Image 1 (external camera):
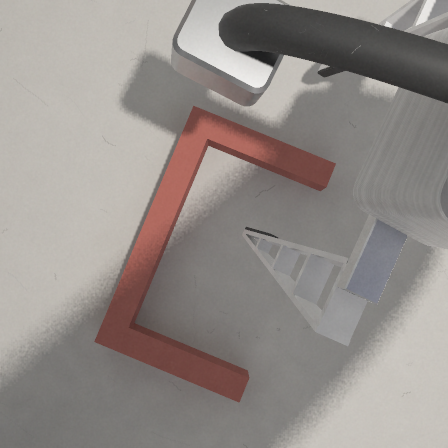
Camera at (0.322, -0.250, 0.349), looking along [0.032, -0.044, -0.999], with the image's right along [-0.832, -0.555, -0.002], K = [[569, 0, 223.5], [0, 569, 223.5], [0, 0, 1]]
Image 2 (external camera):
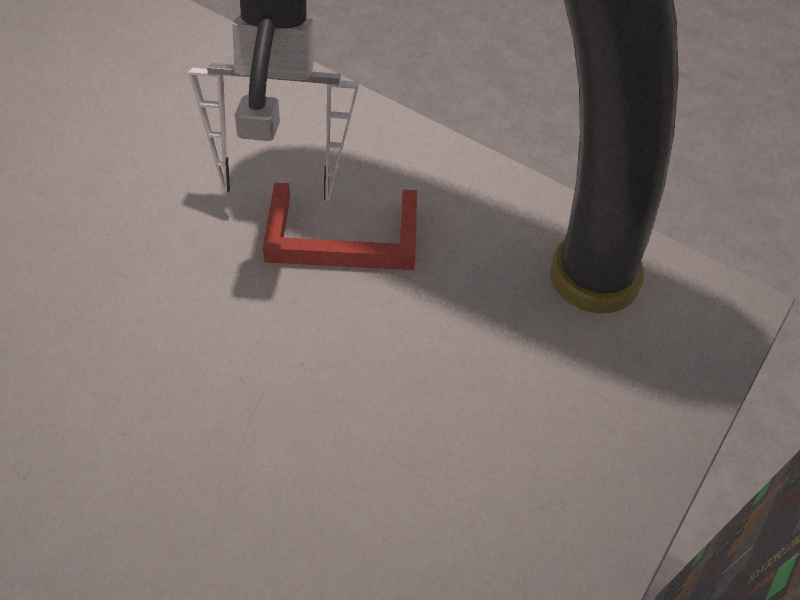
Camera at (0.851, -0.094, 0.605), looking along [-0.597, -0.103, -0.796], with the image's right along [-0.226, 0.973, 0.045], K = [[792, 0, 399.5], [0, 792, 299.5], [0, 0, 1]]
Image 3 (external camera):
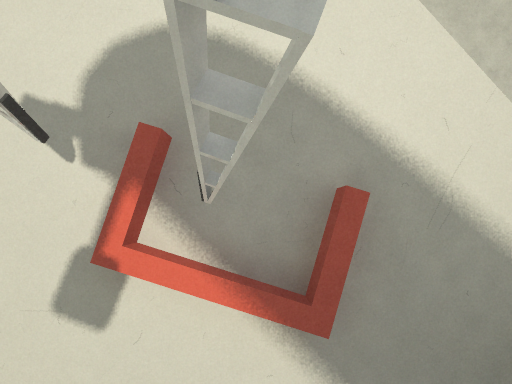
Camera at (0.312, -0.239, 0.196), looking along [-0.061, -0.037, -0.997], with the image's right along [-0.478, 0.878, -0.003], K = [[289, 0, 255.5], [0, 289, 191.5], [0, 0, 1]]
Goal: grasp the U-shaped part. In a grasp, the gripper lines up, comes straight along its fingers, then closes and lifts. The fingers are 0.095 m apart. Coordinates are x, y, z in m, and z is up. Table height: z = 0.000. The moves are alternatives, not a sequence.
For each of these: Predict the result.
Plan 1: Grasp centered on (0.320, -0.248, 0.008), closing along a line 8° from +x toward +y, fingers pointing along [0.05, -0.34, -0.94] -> A finger hits the U-shaped part on the way in.
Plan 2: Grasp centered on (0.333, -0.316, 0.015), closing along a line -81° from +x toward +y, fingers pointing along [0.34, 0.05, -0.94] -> It's held firmly, and lifts cleanly.
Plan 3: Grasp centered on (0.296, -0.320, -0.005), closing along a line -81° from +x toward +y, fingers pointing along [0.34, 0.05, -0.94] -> A finger hits the table on the way in.
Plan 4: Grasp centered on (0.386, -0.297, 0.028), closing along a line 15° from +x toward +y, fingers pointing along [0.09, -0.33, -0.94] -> The fingers miss it, and close on air.
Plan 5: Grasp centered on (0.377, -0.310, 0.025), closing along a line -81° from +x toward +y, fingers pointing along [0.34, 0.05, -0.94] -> The fingers miss it, and close on air.
